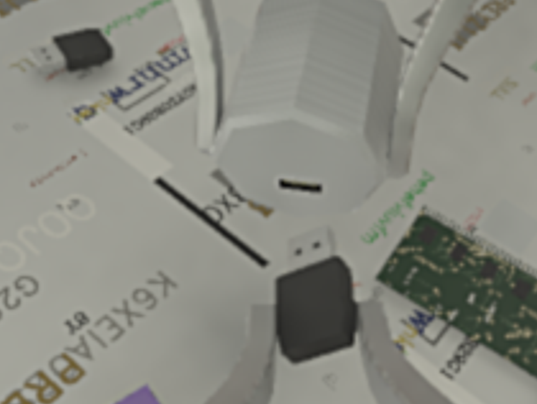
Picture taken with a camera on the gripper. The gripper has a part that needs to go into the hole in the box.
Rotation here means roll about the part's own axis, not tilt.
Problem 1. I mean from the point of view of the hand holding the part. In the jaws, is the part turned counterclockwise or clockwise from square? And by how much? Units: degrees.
Counterclockwise, 28°
